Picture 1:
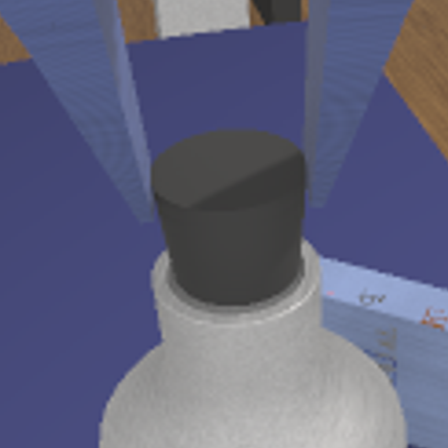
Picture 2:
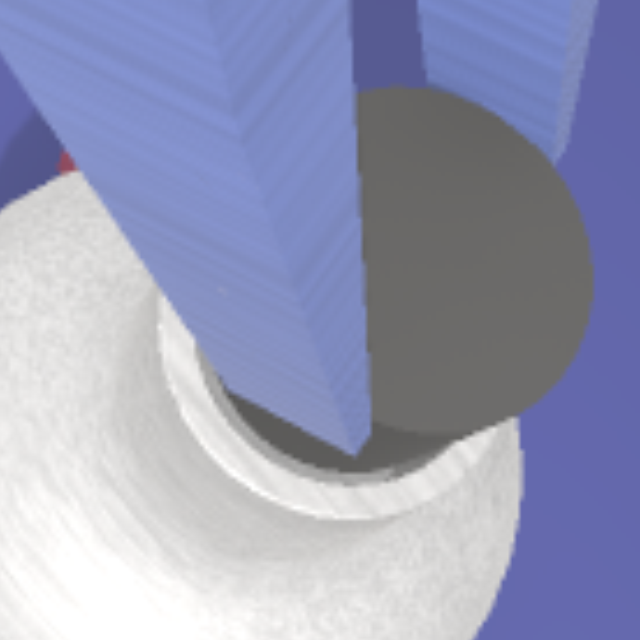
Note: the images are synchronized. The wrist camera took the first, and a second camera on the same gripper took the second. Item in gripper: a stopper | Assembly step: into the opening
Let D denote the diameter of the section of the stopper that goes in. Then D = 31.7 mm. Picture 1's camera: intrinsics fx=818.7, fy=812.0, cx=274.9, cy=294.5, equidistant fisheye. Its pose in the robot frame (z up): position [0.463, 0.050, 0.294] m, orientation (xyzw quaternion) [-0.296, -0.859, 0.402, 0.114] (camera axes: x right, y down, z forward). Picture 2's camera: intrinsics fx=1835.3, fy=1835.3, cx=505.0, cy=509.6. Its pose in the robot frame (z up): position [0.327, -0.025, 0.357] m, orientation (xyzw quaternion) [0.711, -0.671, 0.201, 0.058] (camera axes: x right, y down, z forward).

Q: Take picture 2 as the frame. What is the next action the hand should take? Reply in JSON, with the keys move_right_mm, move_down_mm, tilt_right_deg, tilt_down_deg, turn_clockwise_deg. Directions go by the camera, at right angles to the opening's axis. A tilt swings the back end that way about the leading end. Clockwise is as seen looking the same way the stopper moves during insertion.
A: {"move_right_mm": 0.2, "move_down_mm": -0.3, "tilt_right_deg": 0, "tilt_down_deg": 0, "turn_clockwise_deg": 0}
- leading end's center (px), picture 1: (236, 264)
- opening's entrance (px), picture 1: (235, 268)
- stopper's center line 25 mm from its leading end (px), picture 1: (228, 173)
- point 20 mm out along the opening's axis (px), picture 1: (229, 197)
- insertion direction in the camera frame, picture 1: [0.04, 0.76, 0.65]
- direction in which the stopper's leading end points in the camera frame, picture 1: [0.04, 0.76, 0.65]
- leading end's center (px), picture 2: (345, 336)
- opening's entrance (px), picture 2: (344, 337)
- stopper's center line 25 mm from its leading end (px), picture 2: (421, 263)
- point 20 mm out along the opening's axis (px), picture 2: (403, 280)
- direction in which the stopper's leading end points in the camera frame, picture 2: [-0.36, 0.19, 0.91]
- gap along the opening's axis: 1.1 mm
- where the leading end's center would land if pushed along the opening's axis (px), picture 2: (342, 339)
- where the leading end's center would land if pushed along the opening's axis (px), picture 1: (237, 268)
